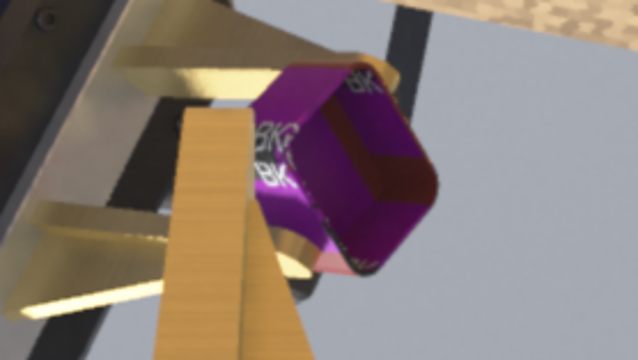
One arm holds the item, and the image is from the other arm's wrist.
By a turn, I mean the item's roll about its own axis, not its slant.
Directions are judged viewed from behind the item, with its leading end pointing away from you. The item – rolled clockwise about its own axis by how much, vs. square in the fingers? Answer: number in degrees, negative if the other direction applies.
-20
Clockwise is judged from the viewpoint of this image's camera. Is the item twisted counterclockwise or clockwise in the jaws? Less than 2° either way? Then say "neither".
clockwise
